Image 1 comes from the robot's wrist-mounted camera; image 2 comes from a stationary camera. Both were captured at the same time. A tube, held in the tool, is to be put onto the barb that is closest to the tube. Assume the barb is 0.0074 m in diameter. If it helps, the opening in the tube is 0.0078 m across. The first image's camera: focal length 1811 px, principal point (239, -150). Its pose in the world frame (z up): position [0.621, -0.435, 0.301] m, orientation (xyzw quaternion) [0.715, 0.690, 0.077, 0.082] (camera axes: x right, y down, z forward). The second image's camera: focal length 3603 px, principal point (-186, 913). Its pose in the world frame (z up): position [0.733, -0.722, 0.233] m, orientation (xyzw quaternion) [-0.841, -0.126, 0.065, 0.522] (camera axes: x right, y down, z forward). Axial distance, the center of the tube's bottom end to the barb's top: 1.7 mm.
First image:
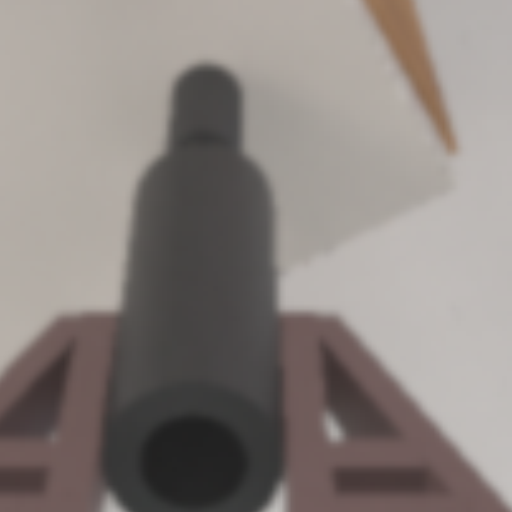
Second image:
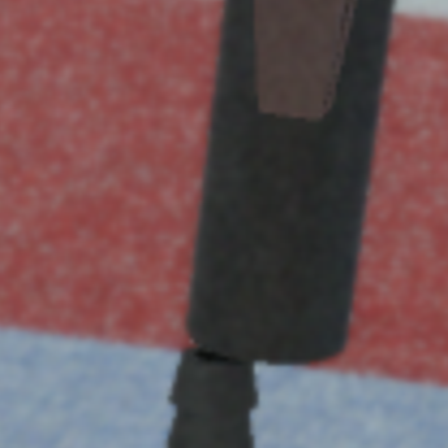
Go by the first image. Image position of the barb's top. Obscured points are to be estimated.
(203, 159)
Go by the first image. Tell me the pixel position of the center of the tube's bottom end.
(203, 205)
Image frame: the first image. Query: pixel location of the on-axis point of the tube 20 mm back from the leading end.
(199, 316)
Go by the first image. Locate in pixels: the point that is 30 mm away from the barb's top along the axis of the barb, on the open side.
(194, 310)
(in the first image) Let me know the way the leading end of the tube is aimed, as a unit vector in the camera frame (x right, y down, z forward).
[0.00, -0.27, 0.96]
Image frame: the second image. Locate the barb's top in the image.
(217, 354)
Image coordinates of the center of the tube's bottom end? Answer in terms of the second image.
(265, 339)
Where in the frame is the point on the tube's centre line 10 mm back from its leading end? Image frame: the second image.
(281, 217)
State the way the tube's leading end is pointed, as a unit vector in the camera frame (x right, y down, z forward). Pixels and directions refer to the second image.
[-0.07, 0.89, 0.46]
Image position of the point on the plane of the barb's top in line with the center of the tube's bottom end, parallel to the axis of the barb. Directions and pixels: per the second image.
(263, 360)
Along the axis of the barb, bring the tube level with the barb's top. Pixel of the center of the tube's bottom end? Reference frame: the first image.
(204, 197)
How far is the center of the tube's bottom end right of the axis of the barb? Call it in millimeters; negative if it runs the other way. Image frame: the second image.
4
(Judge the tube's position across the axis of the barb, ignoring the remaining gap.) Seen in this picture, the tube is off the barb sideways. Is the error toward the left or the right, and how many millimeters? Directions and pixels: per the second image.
Toward the right, 4 mm
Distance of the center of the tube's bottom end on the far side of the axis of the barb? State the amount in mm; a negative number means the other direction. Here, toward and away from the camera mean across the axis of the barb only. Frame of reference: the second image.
-1
